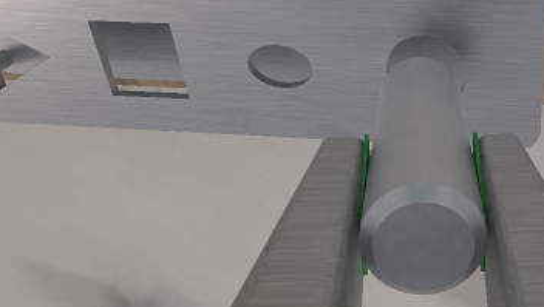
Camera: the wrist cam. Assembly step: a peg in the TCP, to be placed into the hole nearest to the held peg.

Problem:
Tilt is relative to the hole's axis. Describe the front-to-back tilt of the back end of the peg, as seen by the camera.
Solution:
Leaning toward the camera
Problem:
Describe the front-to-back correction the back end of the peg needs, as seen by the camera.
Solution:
Leaning away from the camera
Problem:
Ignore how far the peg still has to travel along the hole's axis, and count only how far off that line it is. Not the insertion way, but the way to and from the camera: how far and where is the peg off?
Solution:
1.2 mm too close to the camera
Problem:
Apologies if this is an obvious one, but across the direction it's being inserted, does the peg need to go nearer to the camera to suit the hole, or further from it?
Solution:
further
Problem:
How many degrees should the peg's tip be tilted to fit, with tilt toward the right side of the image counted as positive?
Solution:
6°
